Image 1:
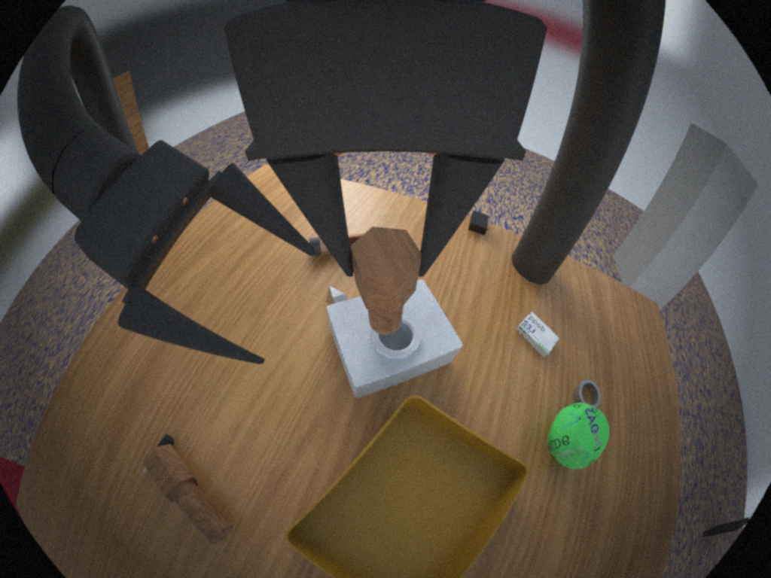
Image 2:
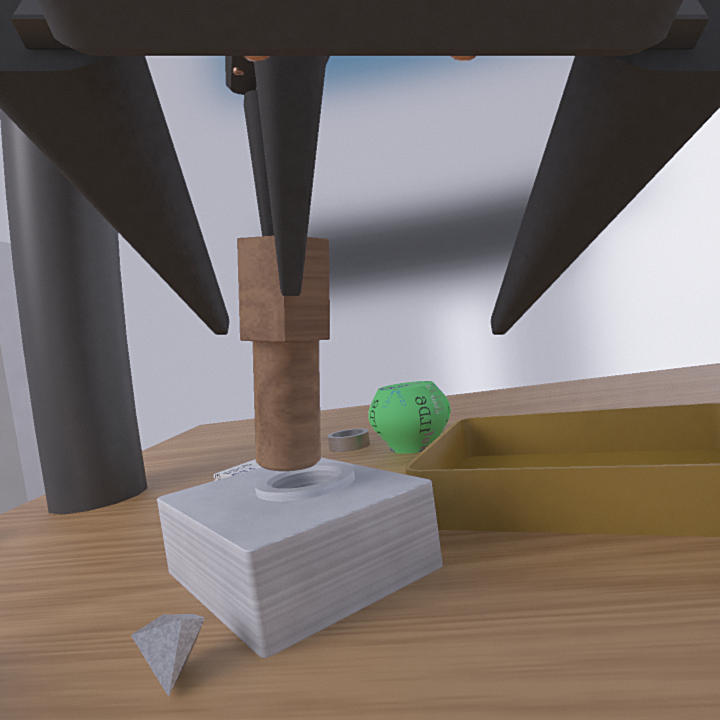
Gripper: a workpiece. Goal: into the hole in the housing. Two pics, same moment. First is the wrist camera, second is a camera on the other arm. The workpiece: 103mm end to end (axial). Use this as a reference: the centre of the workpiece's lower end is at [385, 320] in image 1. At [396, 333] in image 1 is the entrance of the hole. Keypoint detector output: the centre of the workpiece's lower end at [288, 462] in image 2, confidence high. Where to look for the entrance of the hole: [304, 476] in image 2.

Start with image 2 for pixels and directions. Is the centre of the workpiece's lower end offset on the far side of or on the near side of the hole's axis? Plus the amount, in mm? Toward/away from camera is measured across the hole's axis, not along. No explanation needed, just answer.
11.9 mm to the near side
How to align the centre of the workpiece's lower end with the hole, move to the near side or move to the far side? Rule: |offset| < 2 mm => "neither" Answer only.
far side
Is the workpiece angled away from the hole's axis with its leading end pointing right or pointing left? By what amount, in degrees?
7° left
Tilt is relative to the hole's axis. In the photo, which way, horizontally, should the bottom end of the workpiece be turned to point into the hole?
Right
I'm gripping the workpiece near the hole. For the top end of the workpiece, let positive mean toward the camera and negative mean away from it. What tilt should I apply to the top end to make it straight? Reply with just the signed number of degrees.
-4
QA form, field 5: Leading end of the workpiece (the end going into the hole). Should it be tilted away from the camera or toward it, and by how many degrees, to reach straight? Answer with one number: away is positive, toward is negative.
-4°
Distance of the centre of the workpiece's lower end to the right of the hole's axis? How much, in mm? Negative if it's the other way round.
-6.7
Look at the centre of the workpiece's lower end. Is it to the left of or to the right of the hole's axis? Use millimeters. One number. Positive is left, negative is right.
6.7
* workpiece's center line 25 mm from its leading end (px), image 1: [385, 308]
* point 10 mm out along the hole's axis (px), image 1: [397, 328]
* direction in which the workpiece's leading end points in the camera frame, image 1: [0.00, 0.53, 0.85]
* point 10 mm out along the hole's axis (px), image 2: [301, 456]
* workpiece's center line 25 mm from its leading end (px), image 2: [287, 410]
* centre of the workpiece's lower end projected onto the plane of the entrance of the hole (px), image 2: [291, 485]
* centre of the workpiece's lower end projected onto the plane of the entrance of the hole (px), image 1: [384, 326]
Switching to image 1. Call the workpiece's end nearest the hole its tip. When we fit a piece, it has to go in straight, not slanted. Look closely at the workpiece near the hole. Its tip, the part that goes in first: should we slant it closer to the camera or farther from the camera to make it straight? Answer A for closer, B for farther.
A
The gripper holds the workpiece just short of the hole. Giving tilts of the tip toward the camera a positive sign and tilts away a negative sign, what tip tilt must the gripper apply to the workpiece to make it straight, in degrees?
+7°
